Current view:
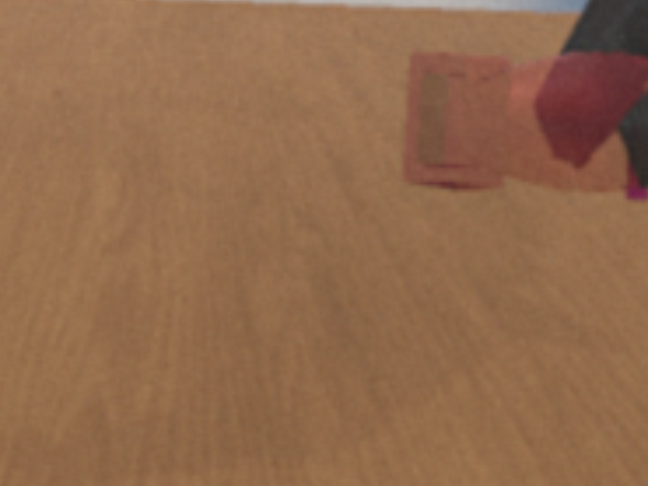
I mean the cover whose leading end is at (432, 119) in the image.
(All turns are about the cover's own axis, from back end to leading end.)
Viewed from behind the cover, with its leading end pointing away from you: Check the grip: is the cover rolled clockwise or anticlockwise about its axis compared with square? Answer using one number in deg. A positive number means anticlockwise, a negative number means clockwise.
-7
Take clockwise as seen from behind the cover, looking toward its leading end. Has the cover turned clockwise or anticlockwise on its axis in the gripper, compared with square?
clockwise
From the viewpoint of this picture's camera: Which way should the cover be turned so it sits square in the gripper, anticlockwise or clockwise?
clockwise
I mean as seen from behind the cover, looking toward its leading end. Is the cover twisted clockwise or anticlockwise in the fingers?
clockwise
